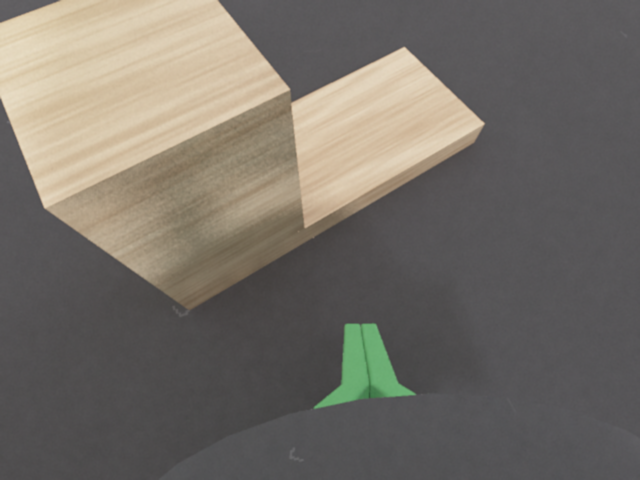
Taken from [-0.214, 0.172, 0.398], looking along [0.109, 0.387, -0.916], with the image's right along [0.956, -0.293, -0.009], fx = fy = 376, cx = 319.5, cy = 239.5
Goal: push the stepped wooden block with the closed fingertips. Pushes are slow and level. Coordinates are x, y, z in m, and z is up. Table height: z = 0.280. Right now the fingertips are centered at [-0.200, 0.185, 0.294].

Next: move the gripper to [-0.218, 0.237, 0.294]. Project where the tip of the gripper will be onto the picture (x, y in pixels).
[251, 194]

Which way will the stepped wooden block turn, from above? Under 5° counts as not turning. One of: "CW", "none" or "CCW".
none

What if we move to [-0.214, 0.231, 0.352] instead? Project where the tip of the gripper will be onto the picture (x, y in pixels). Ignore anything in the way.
[220, 47]

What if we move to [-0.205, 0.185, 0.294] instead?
[341, 344]

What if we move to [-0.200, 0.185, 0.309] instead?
[365, 328]
